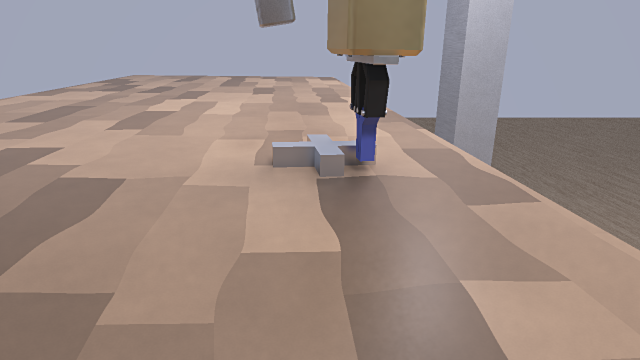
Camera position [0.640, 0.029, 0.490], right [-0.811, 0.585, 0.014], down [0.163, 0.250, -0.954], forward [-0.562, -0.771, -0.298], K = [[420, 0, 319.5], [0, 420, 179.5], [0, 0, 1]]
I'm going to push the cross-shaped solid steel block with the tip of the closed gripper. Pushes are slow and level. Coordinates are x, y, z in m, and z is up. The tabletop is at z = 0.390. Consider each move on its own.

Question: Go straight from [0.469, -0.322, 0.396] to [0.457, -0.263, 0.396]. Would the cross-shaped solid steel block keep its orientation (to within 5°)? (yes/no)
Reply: no

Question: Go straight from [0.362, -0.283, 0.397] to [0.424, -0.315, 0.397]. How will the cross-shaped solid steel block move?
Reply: It slides, and turns counterclockwise by about 45° (seen from above).

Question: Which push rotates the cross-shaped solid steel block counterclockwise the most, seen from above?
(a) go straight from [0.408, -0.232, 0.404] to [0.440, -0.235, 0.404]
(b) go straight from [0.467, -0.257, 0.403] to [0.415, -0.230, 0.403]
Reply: (b)

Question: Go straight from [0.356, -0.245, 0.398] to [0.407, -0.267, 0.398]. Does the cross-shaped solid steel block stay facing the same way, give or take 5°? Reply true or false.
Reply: true

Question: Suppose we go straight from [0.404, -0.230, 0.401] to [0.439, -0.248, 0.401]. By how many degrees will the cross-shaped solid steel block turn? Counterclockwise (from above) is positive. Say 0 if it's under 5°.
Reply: -28
